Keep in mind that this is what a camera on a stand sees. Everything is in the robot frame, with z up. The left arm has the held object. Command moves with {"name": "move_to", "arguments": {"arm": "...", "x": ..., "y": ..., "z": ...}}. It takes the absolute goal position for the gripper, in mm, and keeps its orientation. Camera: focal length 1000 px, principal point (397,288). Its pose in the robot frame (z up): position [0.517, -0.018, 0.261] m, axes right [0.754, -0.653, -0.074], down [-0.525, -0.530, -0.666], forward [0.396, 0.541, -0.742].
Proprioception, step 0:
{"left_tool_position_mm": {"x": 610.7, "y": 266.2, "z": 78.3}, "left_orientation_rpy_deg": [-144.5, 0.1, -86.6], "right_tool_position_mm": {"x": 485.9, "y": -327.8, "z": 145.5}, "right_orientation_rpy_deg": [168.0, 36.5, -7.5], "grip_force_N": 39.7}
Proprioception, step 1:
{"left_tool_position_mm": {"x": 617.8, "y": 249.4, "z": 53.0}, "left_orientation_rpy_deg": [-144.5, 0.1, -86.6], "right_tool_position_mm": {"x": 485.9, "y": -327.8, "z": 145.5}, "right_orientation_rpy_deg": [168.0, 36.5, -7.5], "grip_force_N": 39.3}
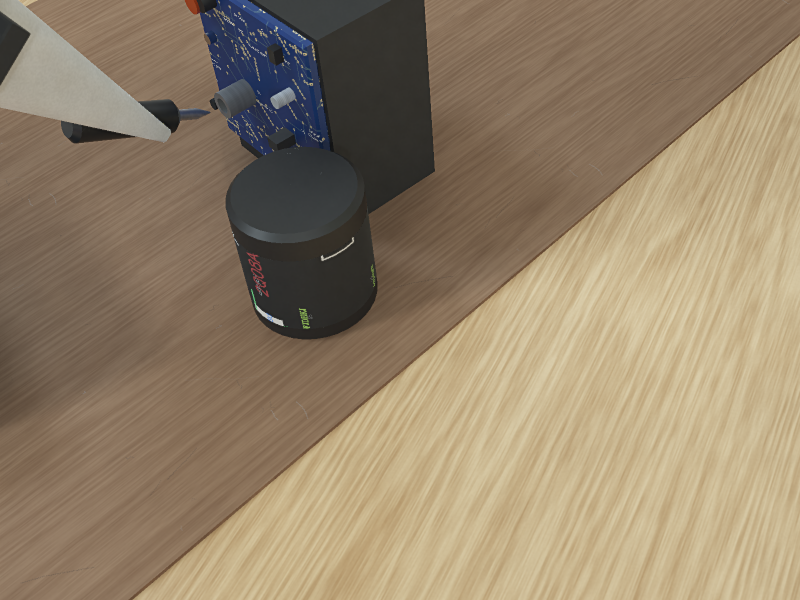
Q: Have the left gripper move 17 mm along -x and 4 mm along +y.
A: {"name": "move_to", "arguments": {"arm": "left", "x": 600.8, "y": 253.4, "z": 53.0}}
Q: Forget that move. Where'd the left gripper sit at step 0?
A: {"x": 610.7, "y": 266.2, "z": 78.3}
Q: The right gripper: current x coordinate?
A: 485.9 mm
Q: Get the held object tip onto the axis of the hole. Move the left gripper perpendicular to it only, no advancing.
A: {"name": "move_to", "arguments": {"arm": "left", "x": 617.8, "y": 252.3, "z": 50.5}}
